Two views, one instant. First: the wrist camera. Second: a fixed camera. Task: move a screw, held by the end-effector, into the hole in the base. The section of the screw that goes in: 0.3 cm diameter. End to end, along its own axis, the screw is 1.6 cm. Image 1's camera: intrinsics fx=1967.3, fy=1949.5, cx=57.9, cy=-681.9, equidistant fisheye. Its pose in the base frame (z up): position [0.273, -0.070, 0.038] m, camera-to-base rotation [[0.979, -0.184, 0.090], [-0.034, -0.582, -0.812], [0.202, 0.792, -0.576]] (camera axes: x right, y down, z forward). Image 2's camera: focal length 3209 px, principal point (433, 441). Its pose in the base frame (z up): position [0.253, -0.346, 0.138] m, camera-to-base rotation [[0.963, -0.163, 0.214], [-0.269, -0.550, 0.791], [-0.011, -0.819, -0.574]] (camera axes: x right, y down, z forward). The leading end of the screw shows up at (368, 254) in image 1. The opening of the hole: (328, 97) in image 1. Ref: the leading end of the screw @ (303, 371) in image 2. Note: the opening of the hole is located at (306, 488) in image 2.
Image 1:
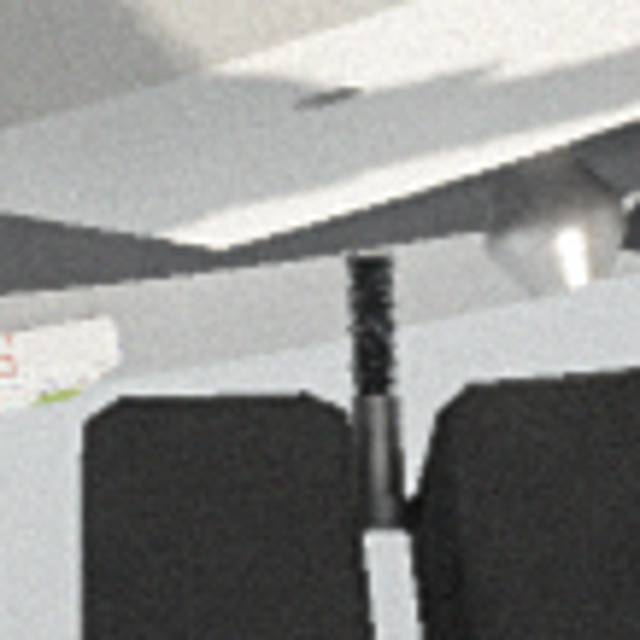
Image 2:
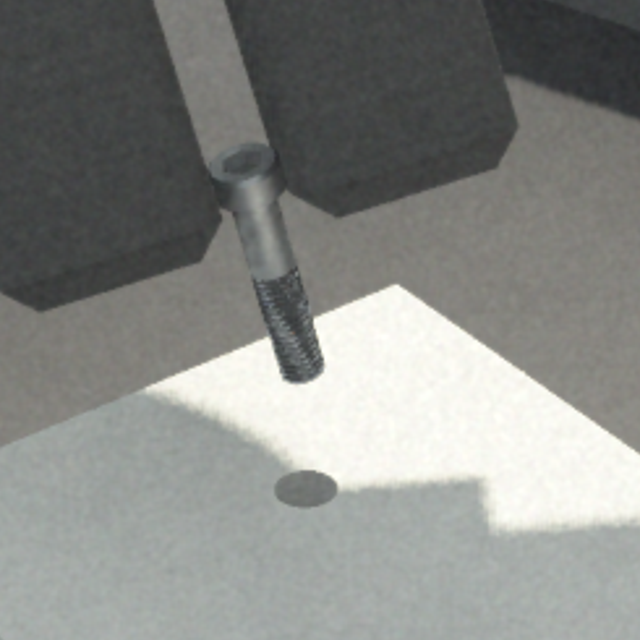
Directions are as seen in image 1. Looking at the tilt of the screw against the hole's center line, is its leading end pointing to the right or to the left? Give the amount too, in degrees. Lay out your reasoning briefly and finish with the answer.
Leading end at (368, 254)
10 mm back along its center line: (376, 426)
If it were straight, that would be at (413, 420)
The difference has a component of 37.3 px to the left
At about 18.41 px/mm, that's 37.3 / 18.41 = 2.0 mm
Its back end leans asin(2.0 / 10) = 12° that way, so its leading end points to the right
Answer: Right, 12°
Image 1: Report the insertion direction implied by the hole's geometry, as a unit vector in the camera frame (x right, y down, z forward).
[-0.20, -0.79, 0.58]
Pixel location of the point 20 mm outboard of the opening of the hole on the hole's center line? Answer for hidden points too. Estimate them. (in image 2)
(295, 223)
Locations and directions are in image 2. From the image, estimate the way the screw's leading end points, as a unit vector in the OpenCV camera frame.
[0.20, 0.76, 0.62]
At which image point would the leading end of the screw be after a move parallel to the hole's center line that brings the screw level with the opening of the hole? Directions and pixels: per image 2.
(308, 493)
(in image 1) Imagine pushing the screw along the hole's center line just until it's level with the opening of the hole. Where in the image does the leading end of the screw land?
(327, 99)
